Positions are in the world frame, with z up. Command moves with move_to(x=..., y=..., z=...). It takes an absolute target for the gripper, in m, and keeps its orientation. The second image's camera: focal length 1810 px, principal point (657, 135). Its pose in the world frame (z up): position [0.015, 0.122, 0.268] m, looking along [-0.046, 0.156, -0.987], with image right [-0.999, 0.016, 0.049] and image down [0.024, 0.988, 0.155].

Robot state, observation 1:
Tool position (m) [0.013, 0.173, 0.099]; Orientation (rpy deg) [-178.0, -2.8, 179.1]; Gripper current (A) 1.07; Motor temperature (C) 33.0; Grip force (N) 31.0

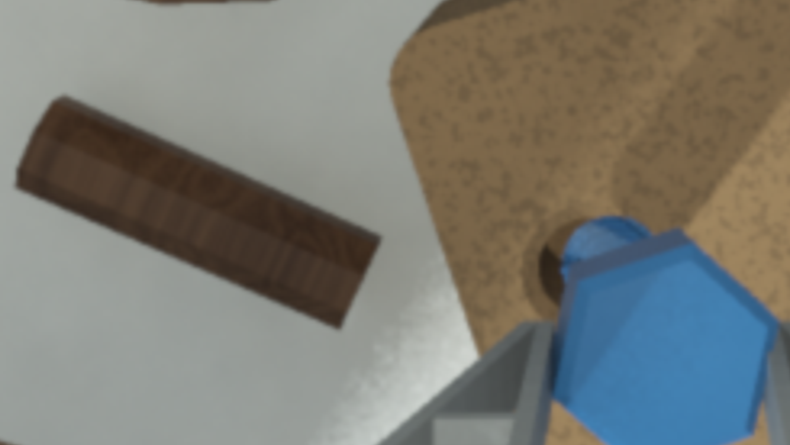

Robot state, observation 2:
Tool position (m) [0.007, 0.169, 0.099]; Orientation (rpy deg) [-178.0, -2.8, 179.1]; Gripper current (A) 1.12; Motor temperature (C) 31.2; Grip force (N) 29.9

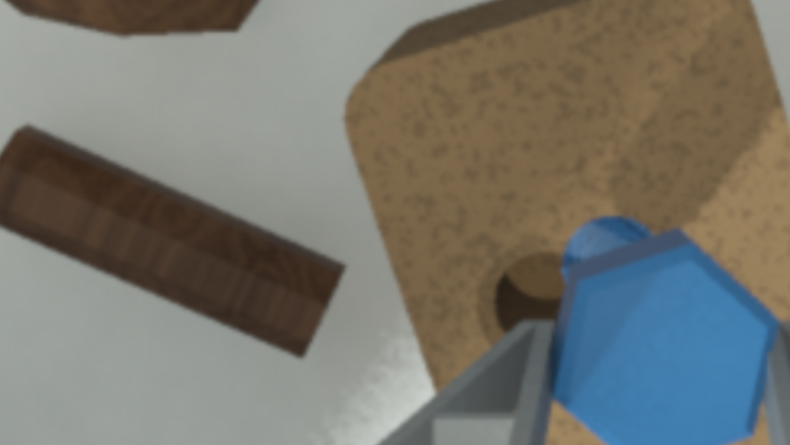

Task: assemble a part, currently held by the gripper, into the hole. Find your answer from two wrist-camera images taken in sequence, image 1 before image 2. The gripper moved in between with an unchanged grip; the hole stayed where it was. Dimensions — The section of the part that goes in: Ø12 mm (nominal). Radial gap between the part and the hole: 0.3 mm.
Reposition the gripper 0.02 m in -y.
move_to(x=0.007, y=0.149, z=0.099)
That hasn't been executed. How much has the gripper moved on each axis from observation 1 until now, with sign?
[-0.006, -0.004, 0.000]
